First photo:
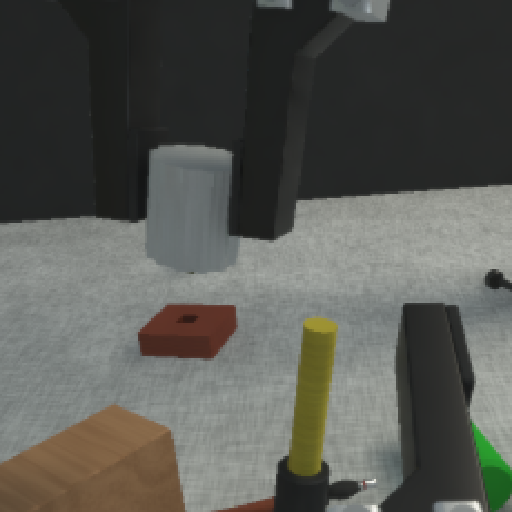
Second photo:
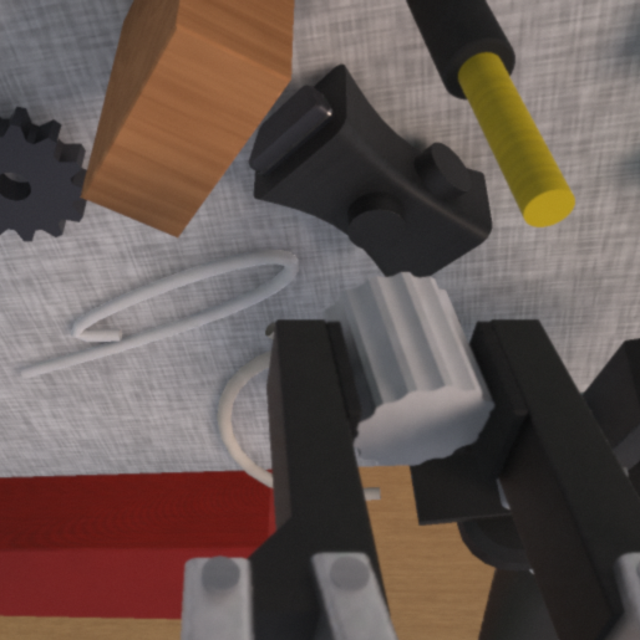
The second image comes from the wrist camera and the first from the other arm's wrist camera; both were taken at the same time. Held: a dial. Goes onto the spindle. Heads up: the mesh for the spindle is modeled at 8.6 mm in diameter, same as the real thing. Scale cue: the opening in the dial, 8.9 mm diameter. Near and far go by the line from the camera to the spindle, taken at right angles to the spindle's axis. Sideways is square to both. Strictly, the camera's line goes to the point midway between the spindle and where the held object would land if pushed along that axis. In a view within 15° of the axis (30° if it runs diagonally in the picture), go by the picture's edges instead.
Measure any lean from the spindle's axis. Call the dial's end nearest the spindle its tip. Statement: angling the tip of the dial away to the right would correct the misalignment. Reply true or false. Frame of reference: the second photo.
true
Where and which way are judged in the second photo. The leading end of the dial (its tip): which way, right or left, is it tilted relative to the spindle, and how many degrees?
Left, 2°
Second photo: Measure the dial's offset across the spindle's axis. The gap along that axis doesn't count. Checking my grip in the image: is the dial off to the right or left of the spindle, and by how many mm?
Left, 31.1 mm
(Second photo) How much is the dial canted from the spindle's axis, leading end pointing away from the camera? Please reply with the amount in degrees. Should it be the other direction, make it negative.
-2
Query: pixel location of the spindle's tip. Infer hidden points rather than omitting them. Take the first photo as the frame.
(320, 324)
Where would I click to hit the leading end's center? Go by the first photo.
(192, 254)
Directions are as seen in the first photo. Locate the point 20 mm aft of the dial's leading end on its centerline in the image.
(198, 170)
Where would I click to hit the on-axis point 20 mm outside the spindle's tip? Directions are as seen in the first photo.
(329, 247)
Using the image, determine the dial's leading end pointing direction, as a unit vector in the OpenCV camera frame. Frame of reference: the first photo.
[-0.13, 0.88, 0.45]
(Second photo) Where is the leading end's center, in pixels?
(383, 317)
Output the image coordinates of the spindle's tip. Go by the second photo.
(549, 208)
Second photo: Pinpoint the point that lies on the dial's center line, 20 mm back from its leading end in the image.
(417, 413)
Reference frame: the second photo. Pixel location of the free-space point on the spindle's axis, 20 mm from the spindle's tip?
(591, 292)
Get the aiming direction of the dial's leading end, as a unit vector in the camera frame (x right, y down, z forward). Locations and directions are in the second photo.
[-0.10, -0.78, 0.62]
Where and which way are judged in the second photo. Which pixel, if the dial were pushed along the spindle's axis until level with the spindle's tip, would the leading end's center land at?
(364, 253)
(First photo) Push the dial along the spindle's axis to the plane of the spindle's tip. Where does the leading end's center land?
(189, 315)
